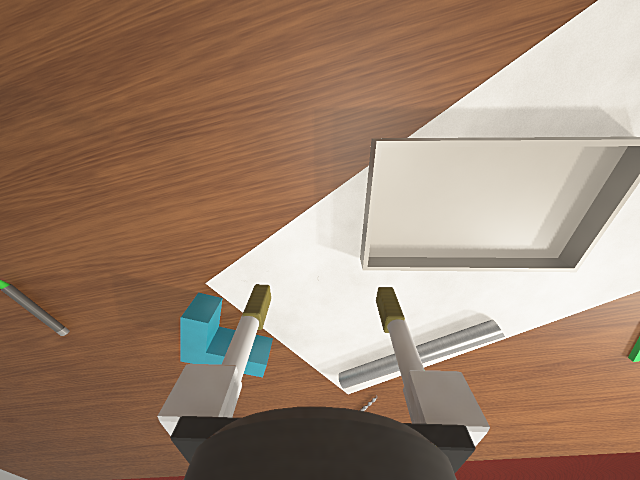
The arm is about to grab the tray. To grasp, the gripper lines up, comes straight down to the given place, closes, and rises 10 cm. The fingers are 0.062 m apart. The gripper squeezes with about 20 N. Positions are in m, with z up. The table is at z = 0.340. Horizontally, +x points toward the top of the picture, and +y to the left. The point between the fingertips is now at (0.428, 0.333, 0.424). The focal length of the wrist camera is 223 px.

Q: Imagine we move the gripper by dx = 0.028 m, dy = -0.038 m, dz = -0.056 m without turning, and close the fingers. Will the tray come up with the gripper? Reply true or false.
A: false
